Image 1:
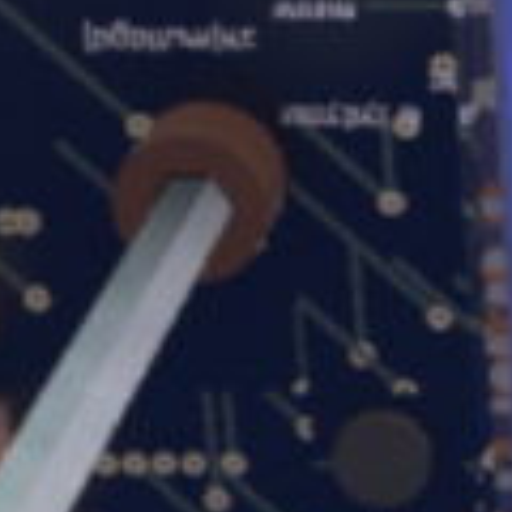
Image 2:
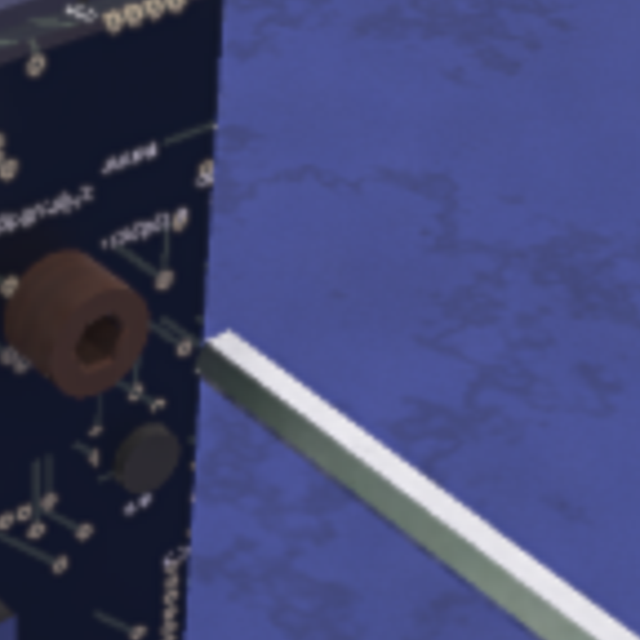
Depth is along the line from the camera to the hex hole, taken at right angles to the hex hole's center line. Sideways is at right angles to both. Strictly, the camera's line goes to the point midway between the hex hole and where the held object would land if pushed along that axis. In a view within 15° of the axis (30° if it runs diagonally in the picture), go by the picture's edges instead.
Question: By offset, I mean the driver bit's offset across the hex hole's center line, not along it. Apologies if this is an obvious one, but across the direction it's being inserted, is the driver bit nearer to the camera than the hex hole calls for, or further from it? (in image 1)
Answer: nearer
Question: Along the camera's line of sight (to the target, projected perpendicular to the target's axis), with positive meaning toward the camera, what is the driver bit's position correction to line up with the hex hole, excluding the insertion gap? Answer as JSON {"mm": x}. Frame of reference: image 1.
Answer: {"mm": -3.9}
